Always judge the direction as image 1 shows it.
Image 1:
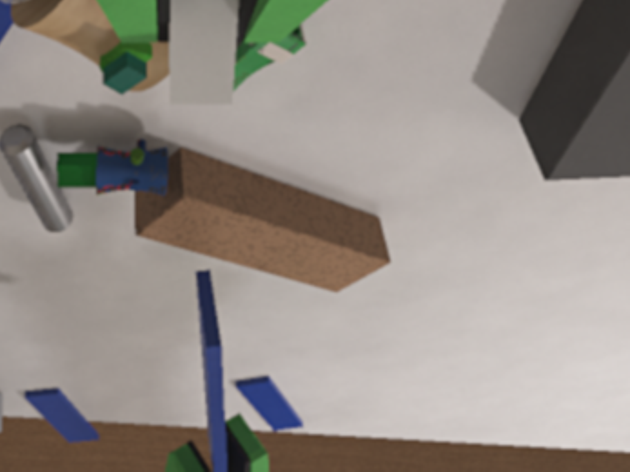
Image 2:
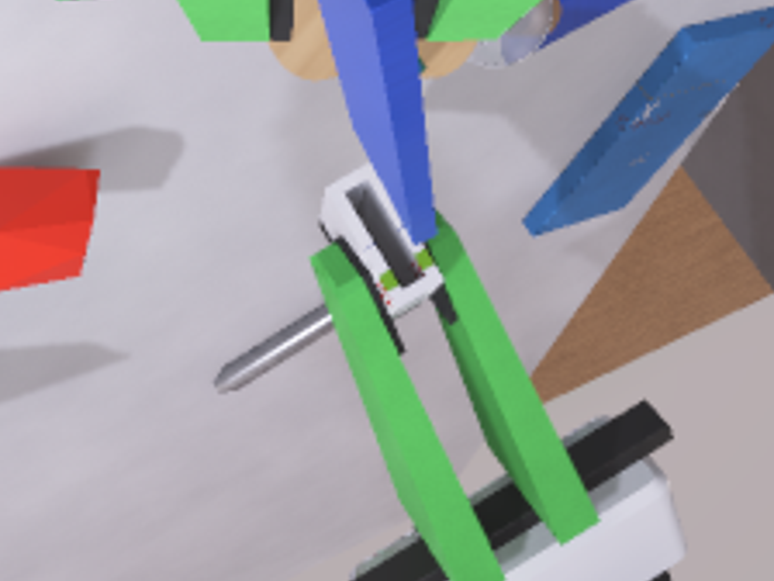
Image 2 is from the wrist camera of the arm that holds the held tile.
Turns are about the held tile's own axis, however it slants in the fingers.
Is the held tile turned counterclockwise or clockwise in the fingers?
clockwise
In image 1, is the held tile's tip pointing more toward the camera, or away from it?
toward
